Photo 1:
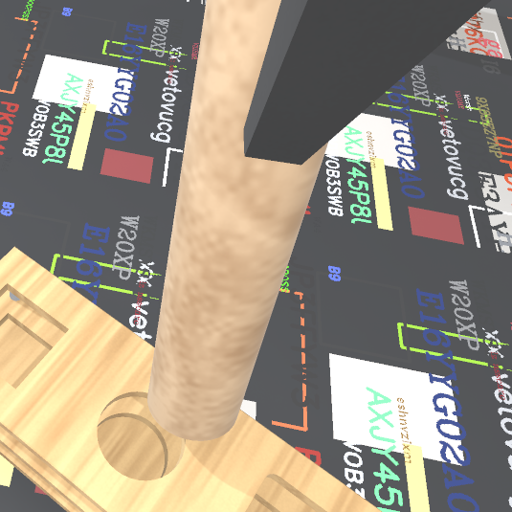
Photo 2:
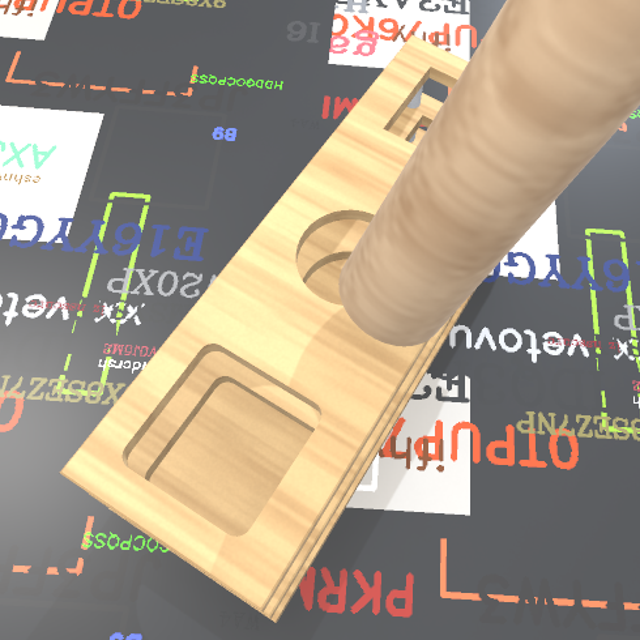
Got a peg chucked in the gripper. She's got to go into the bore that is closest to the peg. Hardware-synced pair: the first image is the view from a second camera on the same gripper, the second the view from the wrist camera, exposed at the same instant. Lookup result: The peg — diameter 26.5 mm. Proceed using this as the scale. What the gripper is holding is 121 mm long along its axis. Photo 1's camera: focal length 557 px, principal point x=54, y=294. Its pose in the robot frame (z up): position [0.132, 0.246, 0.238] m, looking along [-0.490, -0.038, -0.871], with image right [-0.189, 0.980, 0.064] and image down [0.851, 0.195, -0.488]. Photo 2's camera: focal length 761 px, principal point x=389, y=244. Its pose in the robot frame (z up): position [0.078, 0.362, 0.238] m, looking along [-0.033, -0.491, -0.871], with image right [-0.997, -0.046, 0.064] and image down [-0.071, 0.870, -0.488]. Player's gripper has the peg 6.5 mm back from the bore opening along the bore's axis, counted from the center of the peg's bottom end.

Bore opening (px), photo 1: x=141, y=434
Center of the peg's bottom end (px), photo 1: x=191, y=403
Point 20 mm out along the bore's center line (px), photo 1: x=156, y=414
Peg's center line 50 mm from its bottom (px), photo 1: x=222, y=273
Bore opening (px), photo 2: x=350, y=256
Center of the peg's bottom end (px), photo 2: x=393, y=294
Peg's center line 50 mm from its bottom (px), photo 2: x=496, y=154
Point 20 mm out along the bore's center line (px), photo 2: x=352, y=213
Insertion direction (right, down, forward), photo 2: [-0.06, 0.49, 0.87]
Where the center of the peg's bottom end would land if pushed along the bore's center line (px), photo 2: x=391, y=306
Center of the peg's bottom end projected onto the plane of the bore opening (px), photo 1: x=186, y=409
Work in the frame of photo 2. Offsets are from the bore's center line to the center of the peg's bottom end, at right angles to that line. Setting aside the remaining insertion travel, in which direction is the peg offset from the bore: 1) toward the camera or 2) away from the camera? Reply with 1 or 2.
1
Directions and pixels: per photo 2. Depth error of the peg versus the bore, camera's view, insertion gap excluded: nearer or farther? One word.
nearer
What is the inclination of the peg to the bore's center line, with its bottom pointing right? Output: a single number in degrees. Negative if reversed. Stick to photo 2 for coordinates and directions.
-18
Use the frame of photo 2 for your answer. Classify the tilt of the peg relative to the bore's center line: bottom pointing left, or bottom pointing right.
Left
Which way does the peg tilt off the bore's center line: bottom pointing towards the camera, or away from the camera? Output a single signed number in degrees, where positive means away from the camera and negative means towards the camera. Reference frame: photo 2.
-9
